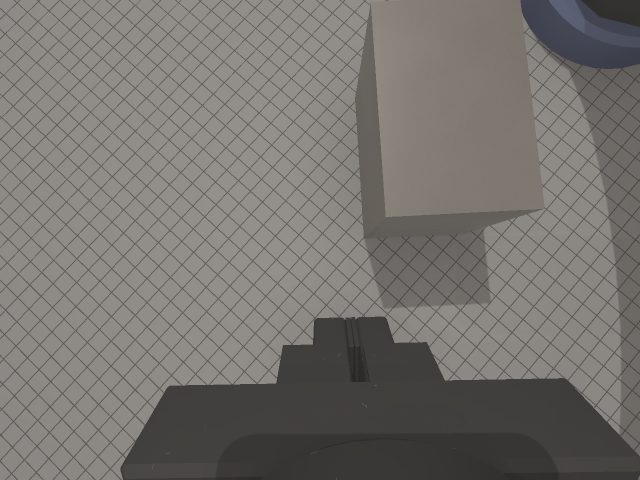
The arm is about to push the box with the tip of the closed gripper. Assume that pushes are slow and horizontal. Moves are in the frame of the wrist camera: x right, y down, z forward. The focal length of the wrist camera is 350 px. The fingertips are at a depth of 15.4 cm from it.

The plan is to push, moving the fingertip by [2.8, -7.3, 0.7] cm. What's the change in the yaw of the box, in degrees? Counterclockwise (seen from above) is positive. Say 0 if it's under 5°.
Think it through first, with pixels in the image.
The push goes from [350, 336] to [410, 173].
In the image, it goes mostly up.
The center of mass is at [426, 139]. Projected to the push's height, it's at [416, 153].
The push's line passes through the center of mass.
Pushing up, through the center of mass, slides it with almost no turn.
Answer: 0

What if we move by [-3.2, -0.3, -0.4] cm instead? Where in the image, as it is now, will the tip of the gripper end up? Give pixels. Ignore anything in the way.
[276, 332]

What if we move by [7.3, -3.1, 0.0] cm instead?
[516, 266]
